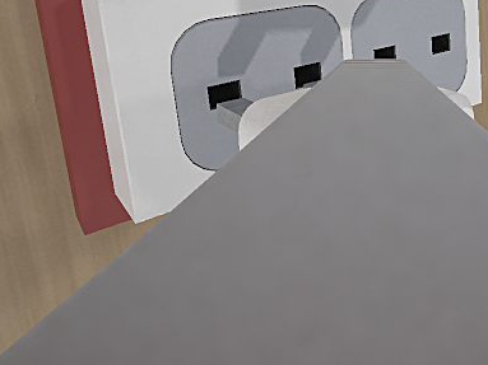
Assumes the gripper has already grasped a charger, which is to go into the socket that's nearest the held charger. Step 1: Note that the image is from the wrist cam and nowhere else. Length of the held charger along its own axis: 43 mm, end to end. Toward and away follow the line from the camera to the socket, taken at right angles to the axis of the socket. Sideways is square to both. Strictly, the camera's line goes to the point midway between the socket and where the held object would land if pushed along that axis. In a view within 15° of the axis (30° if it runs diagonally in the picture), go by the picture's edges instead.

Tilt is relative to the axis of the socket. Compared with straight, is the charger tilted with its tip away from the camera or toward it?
It's tilted with its tip toward the camera.
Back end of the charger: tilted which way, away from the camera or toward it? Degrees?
Away from the camera, 6°
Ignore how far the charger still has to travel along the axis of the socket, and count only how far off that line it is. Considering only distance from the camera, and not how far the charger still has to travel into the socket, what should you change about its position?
Move it farther from the camera
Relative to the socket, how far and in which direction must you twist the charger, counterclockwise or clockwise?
Twist it 3° counterclockwise.
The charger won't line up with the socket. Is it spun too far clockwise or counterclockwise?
It's spun 3° too far clockwise.
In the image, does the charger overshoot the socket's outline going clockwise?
Yes.
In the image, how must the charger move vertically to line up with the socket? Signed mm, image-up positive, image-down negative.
+2.6 mm
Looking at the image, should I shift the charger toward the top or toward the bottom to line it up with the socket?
Shift it toward the top of the image.
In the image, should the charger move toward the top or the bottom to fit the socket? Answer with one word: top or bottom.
top
